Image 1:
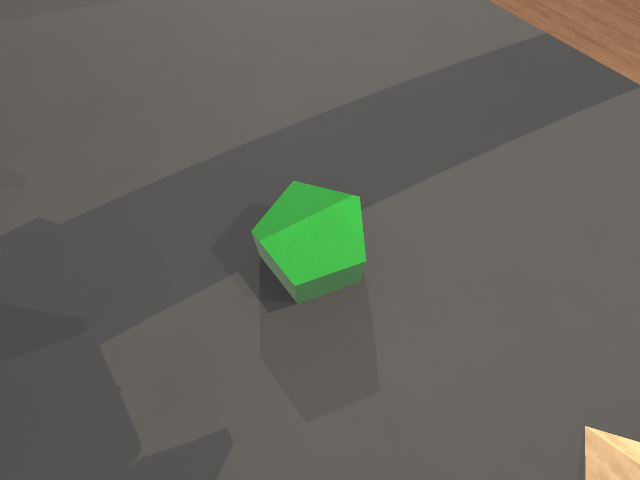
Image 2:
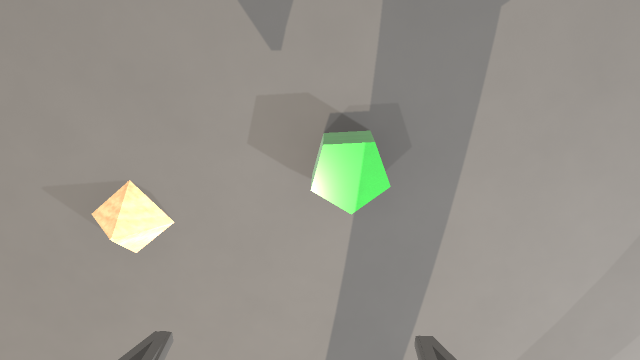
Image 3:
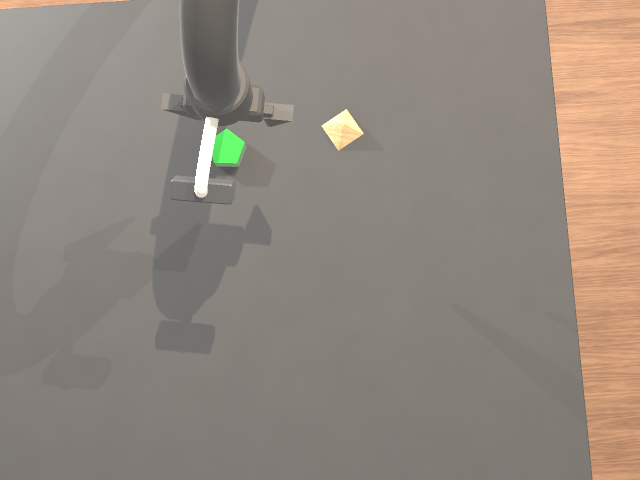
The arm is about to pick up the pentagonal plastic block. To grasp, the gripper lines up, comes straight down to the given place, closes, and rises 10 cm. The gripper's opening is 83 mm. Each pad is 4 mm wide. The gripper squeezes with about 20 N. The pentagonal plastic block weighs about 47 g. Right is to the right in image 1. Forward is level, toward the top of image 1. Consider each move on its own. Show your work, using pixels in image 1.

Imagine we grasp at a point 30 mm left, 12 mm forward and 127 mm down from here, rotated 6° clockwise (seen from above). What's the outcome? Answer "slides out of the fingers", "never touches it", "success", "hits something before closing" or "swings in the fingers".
Open fingertips: (252, 165) and (339, 318)
Their height above the table: 34 mm
Way in: clear.
Between the pads: nothing. They close 6 mm short of it.
Answer: never touches it

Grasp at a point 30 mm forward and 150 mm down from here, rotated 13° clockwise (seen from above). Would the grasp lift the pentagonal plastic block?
Open fingertips: (325, 161) and (391, 297)
Their height above the table: 11 mm
Way in: clear.
The fingers overlap it by 17 mm from their tips.
They only catch its edge, so the first finger pushes it aside.
Answer: No.

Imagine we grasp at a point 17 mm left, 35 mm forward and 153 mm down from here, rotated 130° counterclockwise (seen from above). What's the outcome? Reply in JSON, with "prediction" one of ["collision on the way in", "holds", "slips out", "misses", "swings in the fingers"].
Open fingertips: (298, 291) and (340, 154)
Their height above the table: 8 mm
Way in: a finger hits the pentagonal plastic block at (300, 279).
Answer: {"prediction": "collision on the way in"}

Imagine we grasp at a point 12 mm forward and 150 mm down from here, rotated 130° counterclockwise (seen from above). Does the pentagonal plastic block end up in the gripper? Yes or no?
Open fingertips: (336, 338) and (374, 185)
Their height above the table: 11 mm
Way in: clear.
The fingers overlap it by 17 mm from their tips.
They meet a corner or a slope.
That's too steep for friction to hold.
Answer: No

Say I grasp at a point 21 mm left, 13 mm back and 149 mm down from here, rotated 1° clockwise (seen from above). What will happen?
Open fingertips: (267, 236) and (366, 387)
Their height above the table: 12 mm
Way in: a finger hits the pentagonal plastic block at (259, 223).
Answer: A finger hits the pentagonal plastic block on the way in.
